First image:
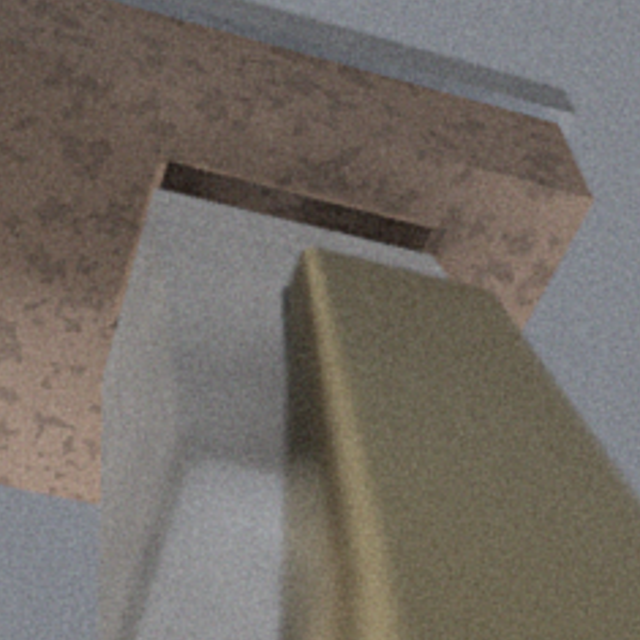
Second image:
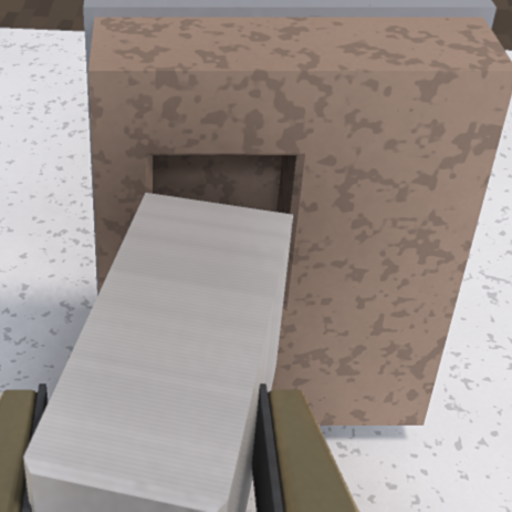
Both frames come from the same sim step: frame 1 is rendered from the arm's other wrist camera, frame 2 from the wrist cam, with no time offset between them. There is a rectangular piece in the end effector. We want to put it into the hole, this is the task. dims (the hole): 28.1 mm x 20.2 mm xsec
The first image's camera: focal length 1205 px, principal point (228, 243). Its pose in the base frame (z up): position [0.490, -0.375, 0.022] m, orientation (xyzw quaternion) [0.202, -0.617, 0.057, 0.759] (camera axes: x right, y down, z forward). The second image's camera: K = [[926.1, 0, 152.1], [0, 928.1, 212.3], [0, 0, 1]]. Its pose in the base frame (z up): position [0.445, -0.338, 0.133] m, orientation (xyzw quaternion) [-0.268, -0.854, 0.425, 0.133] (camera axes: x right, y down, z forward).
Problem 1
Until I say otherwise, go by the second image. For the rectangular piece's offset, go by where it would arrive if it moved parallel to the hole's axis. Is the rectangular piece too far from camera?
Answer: Yes
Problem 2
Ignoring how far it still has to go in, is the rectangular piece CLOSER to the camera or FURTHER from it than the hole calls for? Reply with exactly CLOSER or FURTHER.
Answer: FURTHER
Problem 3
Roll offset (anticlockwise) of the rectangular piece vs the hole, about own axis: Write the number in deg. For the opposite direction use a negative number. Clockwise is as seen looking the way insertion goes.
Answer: 0
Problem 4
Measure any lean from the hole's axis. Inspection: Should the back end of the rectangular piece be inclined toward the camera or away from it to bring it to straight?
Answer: The back end should be inclined 3° away from the camera.
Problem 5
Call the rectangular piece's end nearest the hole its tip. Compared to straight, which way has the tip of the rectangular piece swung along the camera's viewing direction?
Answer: Away from the camera
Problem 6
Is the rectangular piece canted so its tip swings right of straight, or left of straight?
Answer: Right
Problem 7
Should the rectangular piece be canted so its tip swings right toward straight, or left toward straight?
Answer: Left
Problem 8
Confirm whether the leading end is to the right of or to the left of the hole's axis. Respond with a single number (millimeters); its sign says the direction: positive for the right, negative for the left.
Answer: -1.3
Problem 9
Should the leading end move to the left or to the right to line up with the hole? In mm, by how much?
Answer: right, 1.3 mm
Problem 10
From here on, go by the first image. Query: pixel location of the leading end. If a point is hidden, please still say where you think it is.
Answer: (265, 312)
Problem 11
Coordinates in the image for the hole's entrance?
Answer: (272, 279)
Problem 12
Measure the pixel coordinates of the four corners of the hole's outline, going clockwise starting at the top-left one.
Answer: (167, 165), (434, 233), (365, 380), (118, 322)
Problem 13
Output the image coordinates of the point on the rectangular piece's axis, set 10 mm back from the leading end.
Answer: (278, 356)
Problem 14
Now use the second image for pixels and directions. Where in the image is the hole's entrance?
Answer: (220, 238)
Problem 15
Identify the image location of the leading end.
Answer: (215, 279)
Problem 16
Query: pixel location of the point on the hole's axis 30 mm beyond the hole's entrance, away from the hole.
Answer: (234, 391)
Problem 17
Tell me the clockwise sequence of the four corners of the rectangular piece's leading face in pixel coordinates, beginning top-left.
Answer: (154, 195), (286, 215), (271, 355), (153, 334)
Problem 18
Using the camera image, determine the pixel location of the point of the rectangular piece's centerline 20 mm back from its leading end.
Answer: (183, 378)
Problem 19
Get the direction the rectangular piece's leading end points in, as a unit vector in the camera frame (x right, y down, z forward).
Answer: [0.25, -0.57, 0.78]
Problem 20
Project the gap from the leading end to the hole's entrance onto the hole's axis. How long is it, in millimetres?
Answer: 7.7 mm
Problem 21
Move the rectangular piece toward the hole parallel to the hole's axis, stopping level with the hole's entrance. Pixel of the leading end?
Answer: (212, 245)
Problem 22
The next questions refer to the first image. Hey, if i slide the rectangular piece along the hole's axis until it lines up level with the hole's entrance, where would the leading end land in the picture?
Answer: (263, 267)
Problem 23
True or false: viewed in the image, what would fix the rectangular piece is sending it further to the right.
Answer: True
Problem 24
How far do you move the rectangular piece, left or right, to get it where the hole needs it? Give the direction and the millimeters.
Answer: 0.9 mm right
